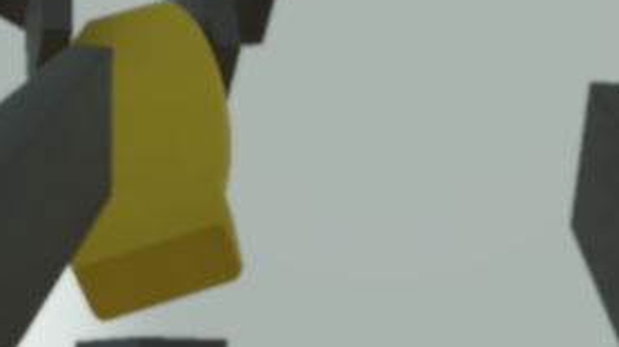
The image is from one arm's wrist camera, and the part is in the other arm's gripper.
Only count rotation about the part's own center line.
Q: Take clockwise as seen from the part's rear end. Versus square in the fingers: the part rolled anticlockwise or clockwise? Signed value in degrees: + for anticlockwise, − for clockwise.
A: -26

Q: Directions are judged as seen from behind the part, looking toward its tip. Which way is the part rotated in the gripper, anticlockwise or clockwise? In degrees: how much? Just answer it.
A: 26 deg clockwise

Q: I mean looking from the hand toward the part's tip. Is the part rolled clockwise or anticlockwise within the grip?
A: Clockwise

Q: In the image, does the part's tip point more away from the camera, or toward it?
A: Toward
